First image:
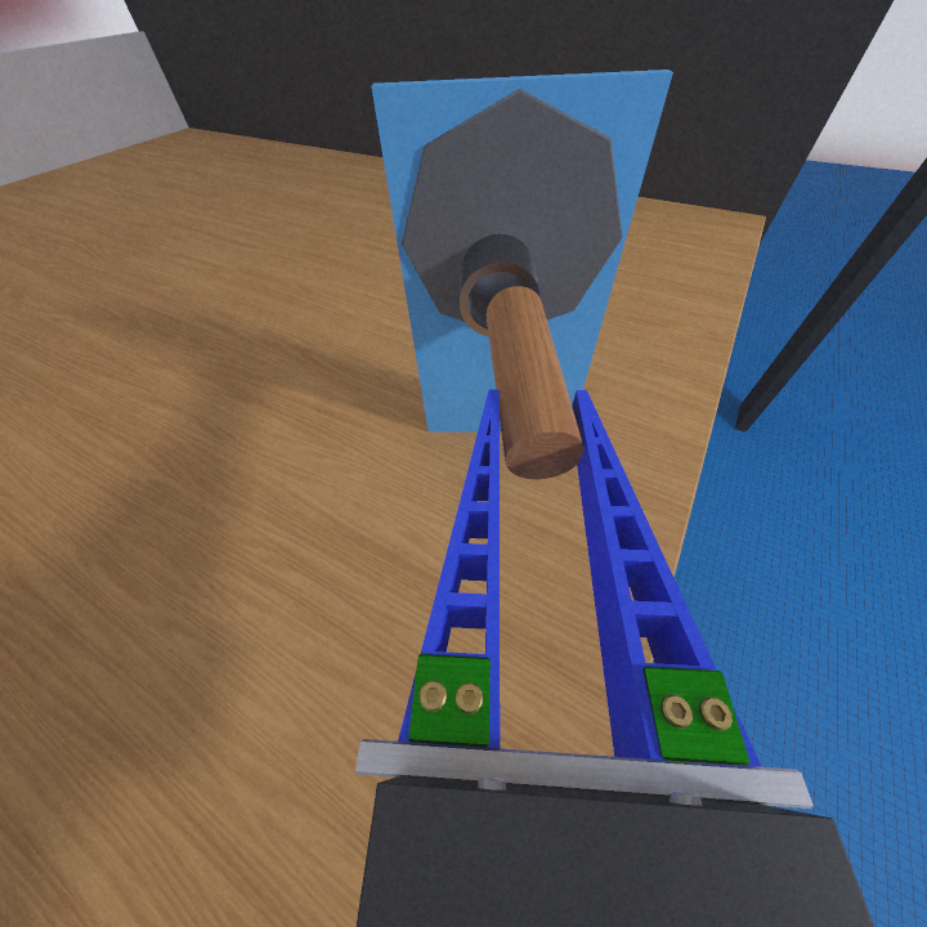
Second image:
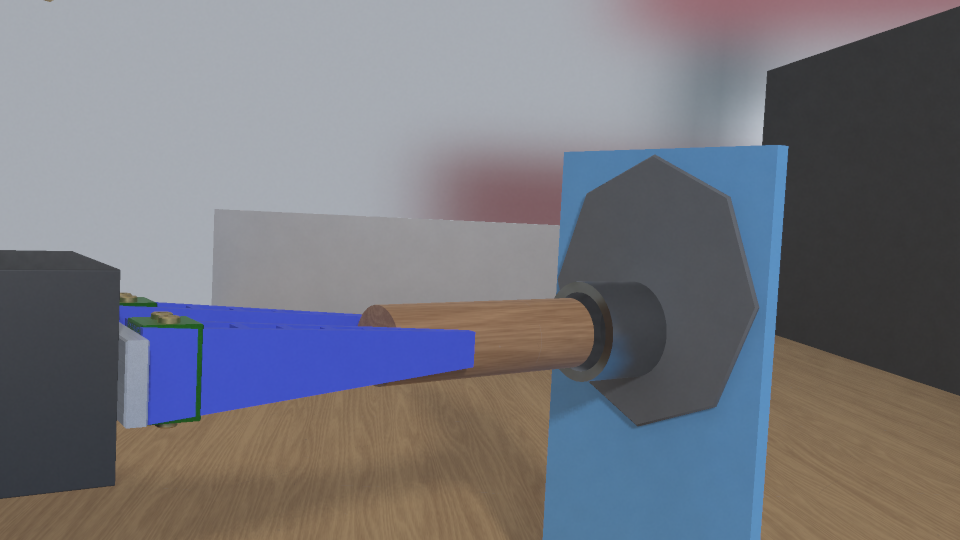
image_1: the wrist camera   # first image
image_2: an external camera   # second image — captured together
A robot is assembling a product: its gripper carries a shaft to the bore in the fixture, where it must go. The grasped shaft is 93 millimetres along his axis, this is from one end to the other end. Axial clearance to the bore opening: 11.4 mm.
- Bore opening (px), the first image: [499, 303]
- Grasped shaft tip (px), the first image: [514, 313]
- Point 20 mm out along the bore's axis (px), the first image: [500, 325]
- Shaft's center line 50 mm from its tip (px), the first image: [527, 378]
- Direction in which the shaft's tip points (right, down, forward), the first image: [-0.04, -0.80, 0.60]
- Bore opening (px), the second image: [578, 331]
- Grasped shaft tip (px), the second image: [569, 332]
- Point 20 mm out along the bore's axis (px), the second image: [542, 333]
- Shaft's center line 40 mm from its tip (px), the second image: [494, 337]
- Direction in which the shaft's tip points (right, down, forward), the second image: [0.78, -0.01, 0.62]
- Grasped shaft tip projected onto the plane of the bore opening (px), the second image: [589, 331]
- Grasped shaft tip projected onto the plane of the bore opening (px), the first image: [512, 301]

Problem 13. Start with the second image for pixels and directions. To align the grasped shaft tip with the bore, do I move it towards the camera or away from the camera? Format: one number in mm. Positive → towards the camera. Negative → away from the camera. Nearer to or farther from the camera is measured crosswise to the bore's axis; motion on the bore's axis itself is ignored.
-7

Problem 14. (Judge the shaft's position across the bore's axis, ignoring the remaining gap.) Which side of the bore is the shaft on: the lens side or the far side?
the lens side

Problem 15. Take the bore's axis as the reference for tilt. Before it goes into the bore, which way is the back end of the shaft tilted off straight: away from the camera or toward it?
The back end is tilted 3° toward the camera.

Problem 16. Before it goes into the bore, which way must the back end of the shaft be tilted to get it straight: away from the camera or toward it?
The back end must be tilted 3° away from the camera.

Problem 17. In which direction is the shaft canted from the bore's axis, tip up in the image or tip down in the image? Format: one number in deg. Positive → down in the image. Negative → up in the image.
-1
